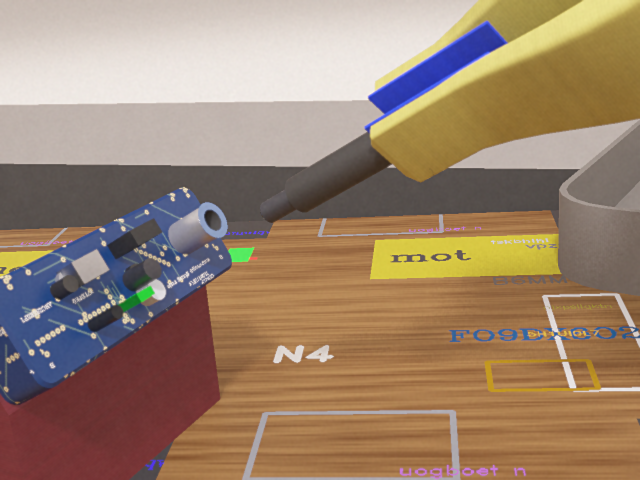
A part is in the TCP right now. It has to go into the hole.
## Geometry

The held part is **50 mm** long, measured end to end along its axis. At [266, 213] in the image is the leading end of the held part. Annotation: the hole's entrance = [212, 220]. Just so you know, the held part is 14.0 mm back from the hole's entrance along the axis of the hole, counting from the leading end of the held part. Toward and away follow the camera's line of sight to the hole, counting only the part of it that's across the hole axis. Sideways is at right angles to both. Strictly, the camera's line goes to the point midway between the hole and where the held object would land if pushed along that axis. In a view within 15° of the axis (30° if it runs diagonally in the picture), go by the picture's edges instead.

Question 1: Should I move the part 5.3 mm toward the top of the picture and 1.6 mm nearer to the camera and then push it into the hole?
Yes. It's already straight, so go ahead.
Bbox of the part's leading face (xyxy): [260, 206, 271, 221]
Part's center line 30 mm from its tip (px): [359, 159]
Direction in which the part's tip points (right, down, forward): [-0.73, 0.39, 0.56]
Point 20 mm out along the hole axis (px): [268, 186]
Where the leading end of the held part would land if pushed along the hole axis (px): [227, 236]
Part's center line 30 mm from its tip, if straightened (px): [359, 159]
